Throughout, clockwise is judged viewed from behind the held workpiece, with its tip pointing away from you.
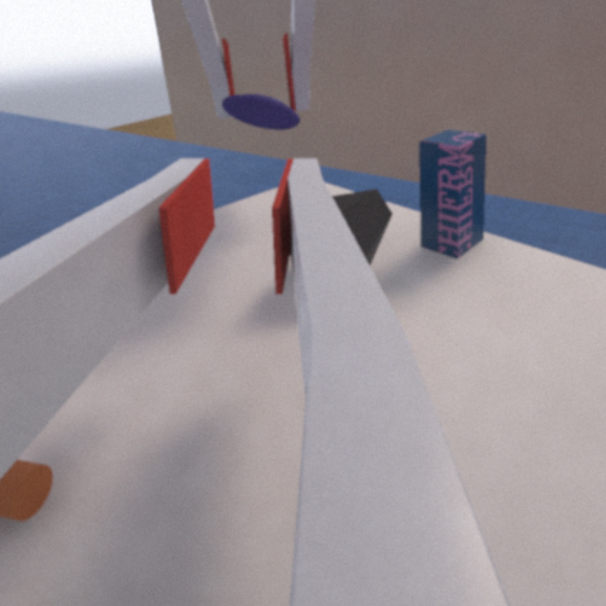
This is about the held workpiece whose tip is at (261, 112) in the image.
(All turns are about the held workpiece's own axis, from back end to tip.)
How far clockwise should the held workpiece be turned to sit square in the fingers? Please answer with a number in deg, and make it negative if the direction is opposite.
20

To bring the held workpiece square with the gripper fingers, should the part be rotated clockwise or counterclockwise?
clockwise
